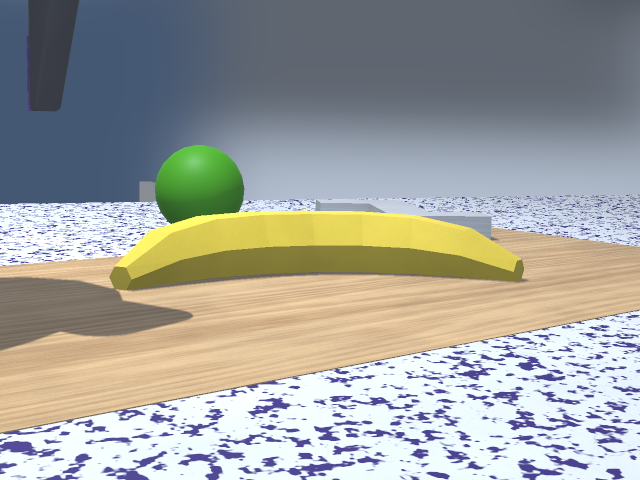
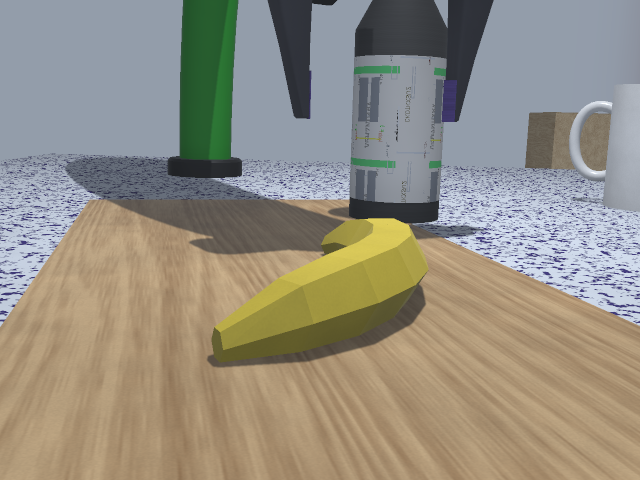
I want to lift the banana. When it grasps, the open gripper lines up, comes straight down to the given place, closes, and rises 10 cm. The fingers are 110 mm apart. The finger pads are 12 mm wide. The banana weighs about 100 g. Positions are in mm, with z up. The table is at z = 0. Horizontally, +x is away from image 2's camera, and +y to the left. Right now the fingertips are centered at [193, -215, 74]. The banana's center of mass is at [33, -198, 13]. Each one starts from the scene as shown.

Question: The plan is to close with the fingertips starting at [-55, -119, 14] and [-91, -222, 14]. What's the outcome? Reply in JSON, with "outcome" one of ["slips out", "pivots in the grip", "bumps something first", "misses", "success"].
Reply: {"outcome": "misses"}

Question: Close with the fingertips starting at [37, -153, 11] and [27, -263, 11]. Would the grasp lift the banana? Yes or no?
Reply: Yes

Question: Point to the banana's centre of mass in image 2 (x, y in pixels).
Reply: [365, 267]

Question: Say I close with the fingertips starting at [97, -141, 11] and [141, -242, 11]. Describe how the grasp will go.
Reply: It slips out of the fingers as they lift.

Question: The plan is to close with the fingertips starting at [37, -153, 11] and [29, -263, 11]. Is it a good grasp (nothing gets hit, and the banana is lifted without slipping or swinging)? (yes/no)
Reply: yes

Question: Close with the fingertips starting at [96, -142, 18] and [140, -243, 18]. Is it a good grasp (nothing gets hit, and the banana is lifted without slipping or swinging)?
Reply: No.

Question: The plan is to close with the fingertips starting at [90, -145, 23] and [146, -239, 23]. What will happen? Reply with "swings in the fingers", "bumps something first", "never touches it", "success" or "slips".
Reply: never touches it

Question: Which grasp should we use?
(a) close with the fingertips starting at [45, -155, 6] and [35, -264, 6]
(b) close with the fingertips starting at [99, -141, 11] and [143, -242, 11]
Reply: (a)

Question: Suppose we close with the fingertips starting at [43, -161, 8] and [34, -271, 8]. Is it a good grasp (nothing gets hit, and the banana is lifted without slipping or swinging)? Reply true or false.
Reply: true

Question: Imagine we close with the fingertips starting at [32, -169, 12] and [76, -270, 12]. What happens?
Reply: It's held firmly, and lifts cleanly.

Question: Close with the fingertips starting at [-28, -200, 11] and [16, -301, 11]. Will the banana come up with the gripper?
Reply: No.

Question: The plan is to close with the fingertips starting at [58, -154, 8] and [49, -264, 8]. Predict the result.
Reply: It's held firmly, and lifts cleanly.
